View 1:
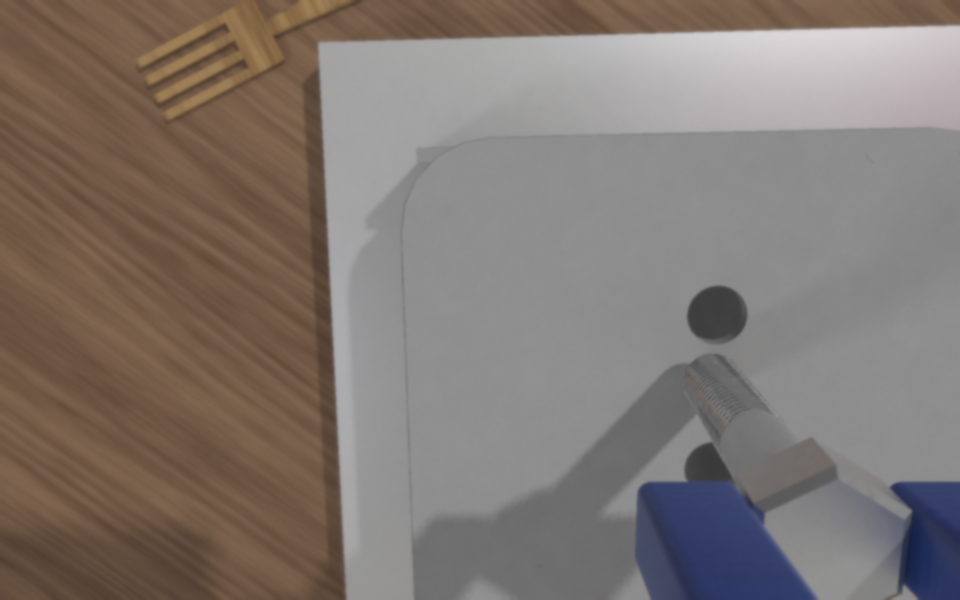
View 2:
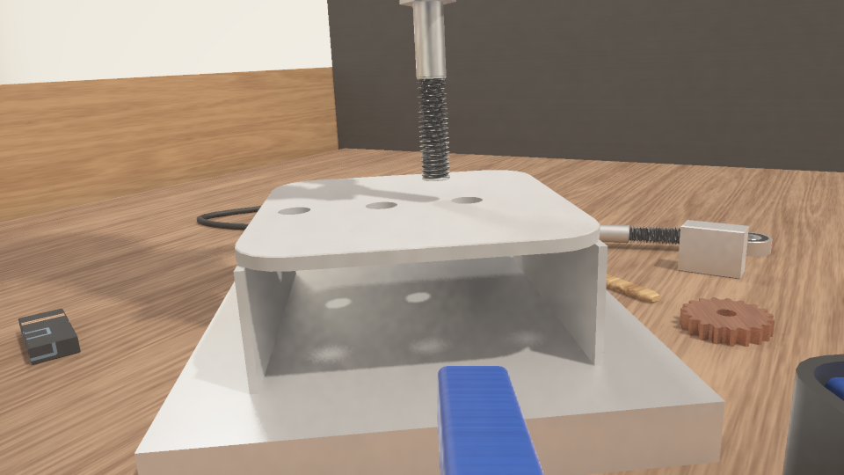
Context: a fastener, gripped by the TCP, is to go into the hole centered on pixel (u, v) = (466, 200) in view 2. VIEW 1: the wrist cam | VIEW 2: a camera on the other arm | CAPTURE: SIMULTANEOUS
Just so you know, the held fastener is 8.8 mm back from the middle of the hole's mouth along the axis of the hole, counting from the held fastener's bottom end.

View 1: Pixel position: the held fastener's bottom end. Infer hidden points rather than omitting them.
(711, 380)

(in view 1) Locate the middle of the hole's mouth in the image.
(717, 315)

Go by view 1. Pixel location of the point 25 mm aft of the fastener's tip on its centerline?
(736, 416)

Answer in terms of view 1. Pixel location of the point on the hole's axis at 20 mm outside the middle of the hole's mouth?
(741, 334)

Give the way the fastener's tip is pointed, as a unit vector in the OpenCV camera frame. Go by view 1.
[0.07, -0.18, 0.98]

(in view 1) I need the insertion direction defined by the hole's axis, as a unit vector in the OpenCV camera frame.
[0.03, -0.17, 0.98]

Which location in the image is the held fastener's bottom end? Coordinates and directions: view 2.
(436, 179)

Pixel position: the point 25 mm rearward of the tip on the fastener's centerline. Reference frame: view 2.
(433, 116)

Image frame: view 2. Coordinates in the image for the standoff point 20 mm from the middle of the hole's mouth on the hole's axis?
(465, 151)

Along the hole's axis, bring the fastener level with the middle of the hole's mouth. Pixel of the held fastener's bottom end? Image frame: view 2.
(436, 200)

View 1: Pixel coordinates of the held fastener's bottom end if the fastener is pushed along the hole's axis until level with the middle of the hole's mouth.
(702, 369)

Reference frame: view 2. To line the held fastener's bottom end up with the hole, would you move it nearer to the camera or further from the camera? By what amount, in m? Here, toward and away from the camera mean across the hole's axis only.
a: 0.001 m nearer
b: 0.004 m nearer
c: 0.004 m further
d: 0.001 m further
a

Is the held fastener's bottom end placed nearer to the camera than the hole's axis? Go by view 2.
no

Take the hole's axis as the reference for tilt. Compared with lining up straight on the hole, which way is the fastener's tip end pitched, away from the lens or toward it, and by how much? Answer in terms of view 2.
Toward the lens, 2°

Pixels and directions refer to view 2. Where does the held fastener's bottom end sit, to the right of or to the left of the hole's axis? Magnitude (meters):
left, 0.012 m

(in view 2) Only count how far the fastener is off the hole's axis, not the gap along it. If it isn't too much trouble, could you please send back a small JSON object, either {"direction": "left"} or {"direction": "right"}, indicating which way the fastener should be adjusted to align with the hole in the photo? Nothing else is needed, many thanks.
{"direction": "right"}

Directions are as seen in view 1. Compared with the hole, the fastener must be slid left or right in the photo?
Right

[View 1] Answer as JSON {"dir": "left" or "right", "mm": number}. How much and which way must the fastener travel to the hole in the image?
{"dir": "right", "mm": 3}
